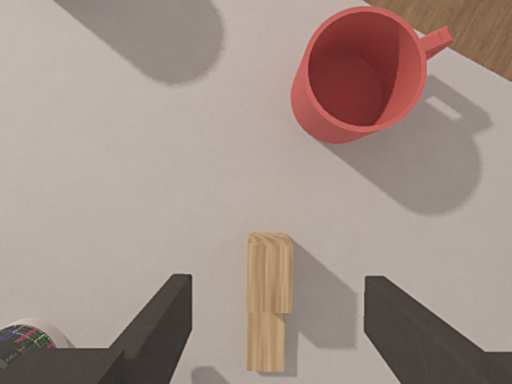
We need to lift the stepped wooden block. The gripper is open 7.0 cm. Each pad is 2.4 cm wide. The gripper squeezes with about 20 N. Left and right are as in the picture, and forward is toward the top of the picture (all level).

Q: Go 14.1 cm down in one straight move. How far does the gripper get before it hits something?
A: All the way
